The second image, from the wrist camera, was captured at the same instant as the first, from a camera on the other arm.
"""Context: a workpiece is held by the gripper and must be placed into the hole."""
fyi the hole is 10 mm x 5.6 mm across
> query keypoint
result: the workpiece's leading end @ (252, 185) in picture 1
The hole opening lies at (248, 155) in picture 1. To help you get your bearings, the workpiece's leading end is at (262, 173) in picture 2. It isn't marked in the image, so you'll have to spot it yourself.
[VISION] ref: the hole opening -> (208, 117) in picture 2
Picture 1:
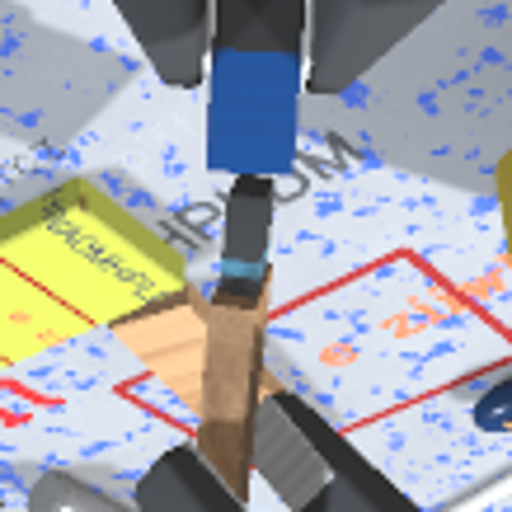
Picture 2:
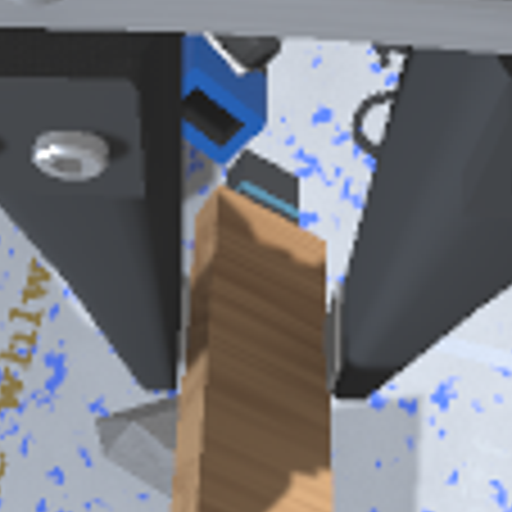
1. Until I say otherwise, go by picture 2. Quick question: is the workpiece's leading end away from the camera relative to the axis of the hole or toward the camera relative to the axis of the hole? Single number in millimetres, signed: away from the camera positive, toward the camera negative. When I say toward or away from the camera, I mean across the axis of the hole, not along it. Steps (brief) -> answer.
Picture 2: tip at (262, 173), hole at (208, 117)
Picture 1: tip at (252, 185), hole at (248, 155)
Let g be the gap along the axis, d the offset away from picture 2's camera, and s the offset to the right in picture 2
s ≈ 8.4 mm
In picture 2 it looks 7.9 mm out along the axis: 0.49 g + 0.87 d - 0.03 s = 7.9
In picture 1 it looks 3.9 mm out along the axis: 0.96 g - 0.18 d - 0.23 s = 3.9
Solving: g = 7.1 mm, d = 5.4 mm
Answer: 5.4
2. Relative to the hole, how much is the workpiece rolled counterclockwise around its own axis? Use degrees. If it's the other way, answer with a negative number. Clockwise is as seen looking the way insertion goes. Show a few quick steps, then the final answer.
Across its tip, its midline runs from (236, 159) to (287, 187)
Matched to the hole, that would run from (239, 156) to (284, 190)
So it's rolled about 10° counterclockwise
Answer: 10
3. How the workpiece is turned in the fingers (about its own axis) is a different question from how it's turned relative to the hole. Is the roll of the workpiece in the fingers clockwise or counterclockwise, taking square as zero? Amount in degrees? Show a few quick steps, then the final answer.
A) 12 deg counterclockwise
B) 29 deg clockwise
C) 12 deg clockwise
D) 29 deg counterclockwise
Across its tip, its midline runs from (236, 159) to (287, 187)
Square in the fingers, that would run from (232, 171) to (292, 175)
So it's rolled about 29° clockwise
Answer: B
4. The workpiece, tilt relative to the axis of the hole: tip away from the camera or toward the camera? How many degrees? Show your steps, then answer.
If it were straight, the workpiece would be seen about 31° from end-on
It's seen about 33° from end-on
Its rear end leans 33 - 31 = 2° away from the camera, so its tip points toward the camera
Answer: Toward, 2 deg
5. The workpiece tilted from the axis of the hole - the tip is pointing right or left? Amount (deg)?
Right, 1 deg
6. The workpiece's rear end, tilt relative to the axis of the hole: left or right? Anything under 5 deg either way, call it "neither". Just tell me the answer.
neither
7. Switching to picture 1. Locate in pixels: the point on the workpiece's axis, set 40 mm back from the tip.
(226, 447)
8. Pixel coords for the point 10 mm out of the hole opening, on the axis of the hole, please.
(243, 230)
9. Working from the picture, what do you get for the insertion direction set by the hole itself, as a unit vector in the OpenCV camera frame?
[0.07, -0.95, -0.31]
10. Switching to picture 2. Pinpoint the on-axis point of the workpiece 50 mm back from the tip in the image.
(256, 395)
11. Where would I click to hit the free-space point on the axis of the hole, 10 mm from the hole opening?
(206, 150)
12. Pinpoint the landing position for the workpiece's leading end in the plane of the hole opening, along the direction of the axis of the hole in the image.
(262, 149)
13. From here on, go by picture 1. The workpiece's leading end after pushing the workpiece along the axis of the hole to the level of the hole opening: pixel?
(255, 134)
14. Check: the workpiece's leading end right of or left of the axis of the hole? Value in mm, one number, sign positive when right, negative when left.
0.8
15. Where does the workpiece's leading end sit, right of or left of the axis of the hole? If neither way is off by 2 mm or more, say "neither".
neither
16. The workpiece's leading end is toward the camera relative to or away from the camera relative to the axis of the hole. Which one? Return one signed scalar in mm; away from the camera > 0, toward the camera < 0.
10.0
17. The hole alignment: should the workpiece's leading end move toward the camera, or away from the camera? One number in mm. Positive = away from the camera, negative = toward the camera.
-10.0
